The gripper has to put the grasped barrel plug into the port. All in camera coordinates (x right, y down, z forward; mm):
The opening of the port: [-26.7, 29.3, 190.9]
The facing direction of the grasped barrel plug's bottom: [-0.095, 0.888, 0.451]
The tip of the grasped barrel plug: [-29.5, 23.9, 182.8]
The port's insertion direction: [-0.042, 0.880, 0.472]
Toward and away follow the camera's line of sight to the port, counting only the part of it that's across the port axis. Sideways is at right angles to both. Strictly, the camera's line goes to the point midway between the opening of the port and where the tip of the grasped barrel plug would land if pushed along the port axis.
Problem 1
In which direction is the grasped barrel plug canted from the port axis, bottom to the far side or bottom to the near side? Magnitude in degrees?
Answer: 1° to the near side
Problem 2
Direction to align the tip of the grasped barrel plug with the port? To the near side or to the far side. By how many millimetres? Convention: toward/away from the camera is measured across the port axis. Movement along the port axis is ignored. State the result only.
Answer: 4.1 mm to the far side
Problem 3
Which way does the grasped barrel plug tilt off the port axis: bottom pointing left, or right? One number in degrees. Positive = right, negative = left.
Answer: -3
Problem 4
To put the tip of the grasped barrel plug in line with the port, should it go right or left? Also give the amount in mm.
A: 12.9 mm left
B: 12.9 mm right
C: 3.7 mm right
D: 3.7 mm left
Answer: C
